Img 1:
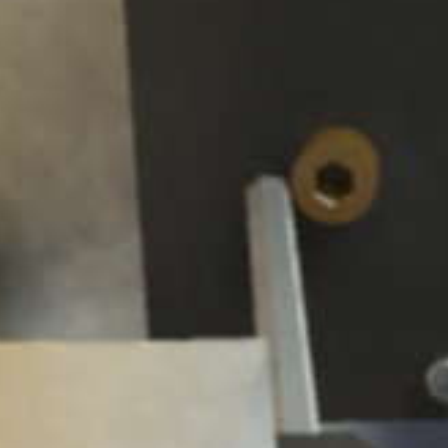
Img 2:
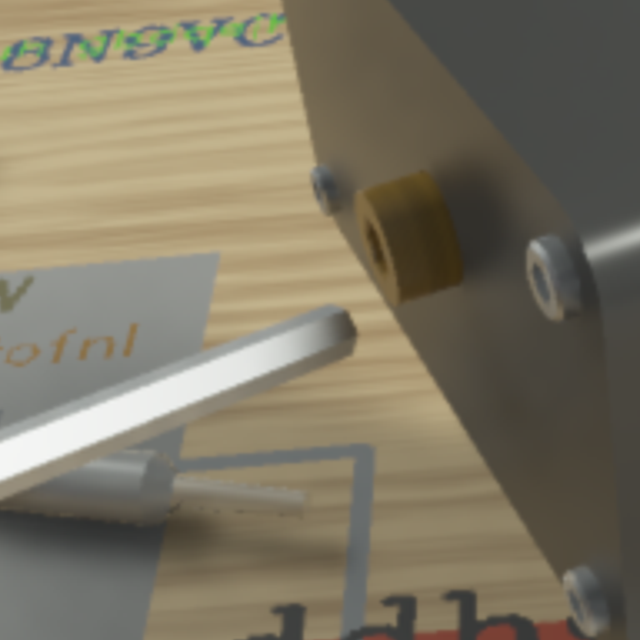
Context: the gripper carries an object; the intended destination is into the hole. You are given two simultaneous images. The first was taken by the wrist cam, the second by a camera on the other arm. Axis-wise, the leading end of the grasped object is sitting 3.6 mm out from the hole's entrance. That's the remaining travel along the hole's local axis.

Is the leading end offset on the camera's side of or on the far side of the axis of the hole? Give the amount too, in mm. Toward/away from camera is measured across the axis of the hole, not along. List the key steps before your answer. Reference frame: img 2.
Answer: Img 2: leading end at (344, 328), hole at (376, 249)
Img 1: leading end at (267, 191), hole at (333, 182)
Let g be the gap along the axis, d the offset away from img 2's camera, and s the offset downward in img 2
s ≈ 5.0 mm
In img 2 it looks 4.4 mm out along the axis: 0.98 g + 0.19 d = 4.4
In img 1 it looks -6.5 mm across the axis (right is positive): -0.8 d - 0.6 s = -6.5
Solving: g = 3.6 mm, d = 4.4 mm
Answer: Far side, 4.4 mm
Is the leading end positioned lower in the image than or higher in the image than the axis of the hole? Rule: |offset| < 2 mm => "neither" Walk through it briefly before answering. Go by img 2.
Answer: Leading end at (344, 328), hole at (376, 249)
Gap along the axis ≈ 3.6 mm
Pushed straight in, it lands at (387, 313)
Its miss has a component of 64.8 px down in the image
Scale that way ≈ 12.84 px/mm
Offset = 64.8 / 12.84 = 5.0 mm
Answer: Lower
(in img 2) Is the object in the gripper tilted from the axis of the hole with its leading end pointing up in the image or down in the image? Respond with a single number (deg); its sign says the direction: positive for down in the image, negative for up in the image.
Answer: -2
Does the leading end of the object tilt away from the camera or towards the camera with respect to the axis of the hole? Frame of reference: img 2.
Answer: Away
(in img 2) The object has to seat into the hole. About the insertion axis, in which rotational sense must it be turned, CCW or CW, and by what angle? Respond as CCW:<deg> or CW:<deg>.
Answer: CW:14
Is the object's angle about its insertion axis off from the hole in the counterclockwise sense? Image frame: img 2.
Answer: Yes.
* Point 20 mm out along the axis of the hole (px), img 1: (314, 254)
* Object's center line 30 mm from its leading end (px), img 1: (289, 413)
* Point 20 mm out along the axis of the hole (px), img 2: (123, 331)
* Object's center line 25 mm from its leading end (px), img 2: (56, 441)
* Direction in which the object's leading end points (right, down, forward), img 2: [0.75, -0.35, 0.55]
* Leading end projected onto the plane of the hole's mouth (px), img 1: (272, 179)
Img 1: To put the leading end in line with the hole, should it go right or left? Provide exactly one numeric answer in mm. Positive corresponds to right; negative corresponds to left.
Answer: +6.4
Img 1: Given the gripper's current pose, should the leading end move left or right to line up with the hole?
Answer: Right
